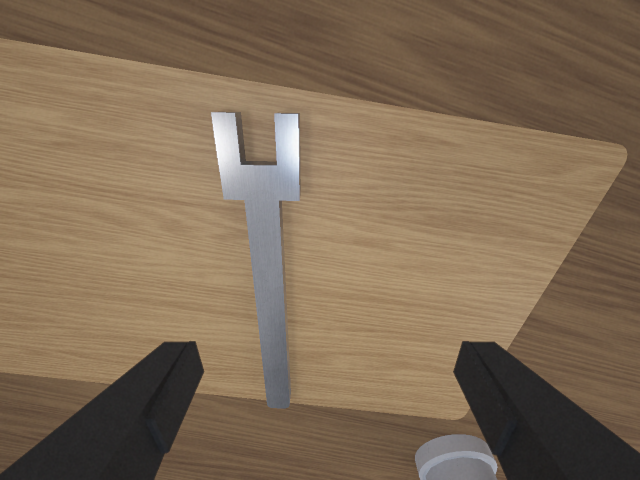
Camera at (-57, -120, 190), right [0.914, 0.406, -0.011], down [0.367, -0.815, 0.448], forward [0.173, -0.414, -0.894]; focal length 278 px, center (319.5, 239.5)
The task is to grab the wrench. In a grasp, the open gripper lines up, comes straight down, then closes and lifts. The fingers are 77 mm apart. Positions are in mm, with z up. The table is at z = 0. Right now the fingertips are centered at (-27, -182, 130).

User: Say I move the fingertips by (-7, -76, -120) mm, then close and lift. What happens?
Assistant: It's held firmly, and lifts cleanly.
